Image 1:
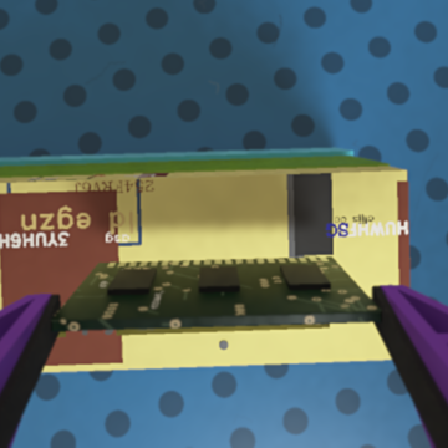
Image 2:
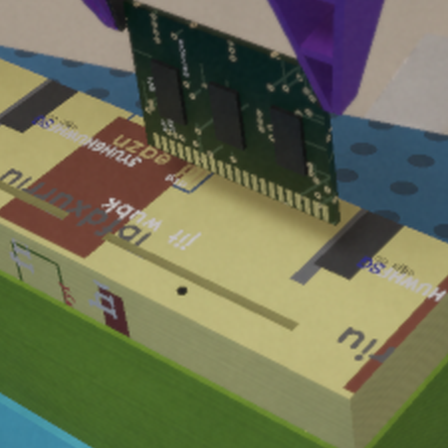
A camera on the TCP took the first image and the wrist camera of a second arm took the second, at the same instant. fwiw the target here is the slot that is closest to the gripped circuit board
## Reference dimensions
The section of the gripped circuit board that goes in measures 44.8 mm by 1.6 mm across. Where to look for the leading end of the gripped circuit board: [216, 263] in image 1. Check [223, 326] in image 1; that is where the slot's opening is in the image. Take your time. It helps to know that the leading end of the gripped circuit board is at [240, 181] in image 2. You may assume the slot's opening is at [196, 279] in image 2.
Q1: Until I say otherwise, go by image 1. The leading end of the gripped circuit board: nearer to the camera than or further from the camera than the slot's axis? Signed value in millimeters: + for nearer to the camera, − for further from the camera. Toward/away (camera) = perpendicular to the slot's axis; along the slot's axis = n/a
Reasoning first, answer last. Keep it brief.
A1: Image 1: leading end at [216, 263], slot at [223, 326]
Image 2: leading end at [240, 181], slot at [196, 279]
Let g be the gap along the axis, d the offset away from image 1's camera, and s the offset to the right in image 1
s ≈ -0.9 mm
In image 1 it looks -11.7 mm out along the axis: 0.33 g + 0.94 d + 0.01 s = -11.7
In image 2 it looks 16.1 mm out along the axis: 0.75 g - 0.46 d - 0.48 s = 16.1
Solving: g = 10.9 mm, d = -16.3 mm
Final answer: 16.3

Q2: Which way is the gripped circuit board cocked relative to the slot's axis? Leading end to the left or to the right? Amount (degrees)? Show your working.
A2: Leading end at [216, 263]
30 mm back along its center line: [217, 313]
If it were straight, that would be at [217, 313]
The difference has a component of 0.0 px to the right
At about 7.11 px/mm, that's 0.0 / 7.11 = 0.0 mm
Its tail end leans asin(0.0 / 30) = 0° that way
Final answer: 0 degrees

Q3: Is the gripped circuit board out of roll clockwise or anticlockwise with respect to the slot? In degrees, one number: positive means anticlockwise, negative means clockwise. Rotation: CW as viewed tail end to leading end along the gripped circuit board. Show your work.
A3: Across its leading end, its midline runs from [100, 266] to [330, 260]
Matched to the slot, that would run from [100, 267] to [330, 259]
So it's rolled about 0°
Final answer: 0
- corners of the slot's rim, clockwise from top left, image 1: [115, 325], [329, 318], [329, 327], [116, 335]
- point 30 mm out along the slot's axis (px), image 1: [226, 391]
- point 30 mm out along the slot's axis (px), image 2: [174, 148]
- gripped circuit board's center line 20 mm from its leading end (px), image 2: [227, 94]
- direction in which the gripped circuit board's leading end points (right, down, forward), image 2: [0.12, 0.85, 0.51]
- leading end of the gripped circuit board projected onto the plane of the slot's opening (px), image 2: [246, 227]
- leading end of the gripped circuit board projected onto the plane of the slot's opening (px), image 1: [215, 251]

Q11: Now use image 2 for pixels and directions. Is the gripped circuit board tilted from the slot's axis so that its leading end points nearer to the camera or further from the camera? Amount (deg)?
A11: 0 degrees

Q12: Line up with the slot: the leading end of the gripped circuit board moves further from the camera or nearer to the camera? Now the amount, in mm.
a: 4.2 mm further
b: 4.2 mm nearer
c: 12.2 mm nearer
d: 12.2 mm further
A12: c

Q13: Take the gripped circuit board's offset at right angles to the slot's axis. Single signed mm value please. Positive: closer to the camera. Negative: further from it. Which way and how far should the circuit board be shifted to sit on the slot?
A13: 12.2

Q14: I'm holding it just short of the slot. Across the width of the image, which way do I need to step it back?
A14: To the left.

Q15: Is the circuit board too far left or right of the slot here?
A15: right
